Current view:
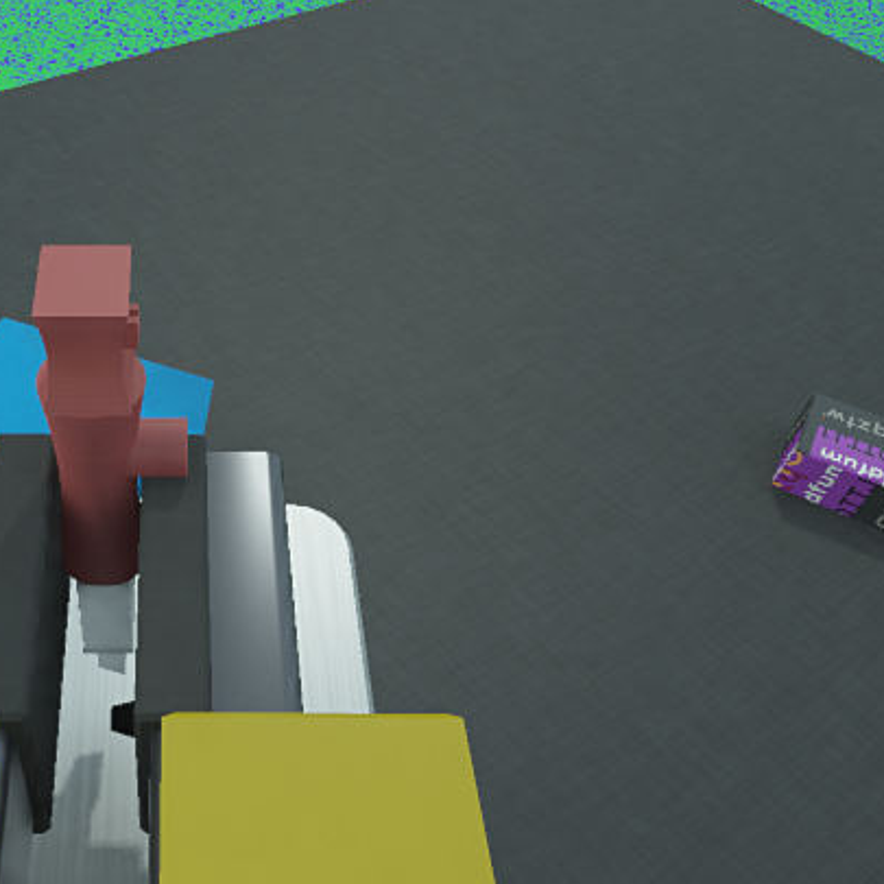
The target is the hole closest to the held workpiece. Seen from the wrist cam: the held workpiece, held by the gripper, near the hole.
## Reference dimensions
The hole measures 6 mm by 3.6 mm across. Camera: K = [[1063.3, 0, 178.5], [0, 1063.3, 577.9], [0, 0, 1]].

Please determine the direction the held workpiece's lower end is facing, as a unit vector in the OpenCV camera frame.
[0.00, 0.62, 0.78]
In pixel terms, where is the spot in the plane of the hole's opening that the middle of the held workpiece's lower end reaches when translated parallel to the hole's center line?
(112, 698)
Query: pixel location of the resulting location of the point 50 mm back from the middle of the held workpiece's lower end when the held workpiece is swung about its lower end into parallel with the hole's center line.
(119, 324)
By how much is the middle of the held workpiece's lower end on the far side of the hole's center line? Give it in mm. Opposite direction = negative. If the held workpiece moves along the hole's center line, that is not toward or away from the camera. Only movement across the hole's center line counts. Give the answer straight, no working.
+3.0
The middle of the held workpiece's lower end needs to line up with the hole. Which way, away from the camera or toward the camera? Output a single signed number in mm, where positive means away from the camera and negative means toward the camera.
-3.0
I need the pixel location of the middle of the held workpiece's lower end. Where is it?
(112, 656)
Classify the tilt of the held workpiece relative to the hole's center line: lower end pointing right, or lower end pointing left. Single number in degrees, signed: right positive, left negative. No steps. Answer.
+3
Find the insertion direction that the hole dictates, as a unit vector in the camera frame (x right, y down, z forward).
[-0.06, 0.63, 0.78]
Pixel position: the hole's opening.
(124, 718)
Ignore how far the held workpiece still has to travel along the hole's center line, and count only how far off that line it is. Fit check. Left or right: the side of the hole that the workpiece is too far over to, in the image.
Left
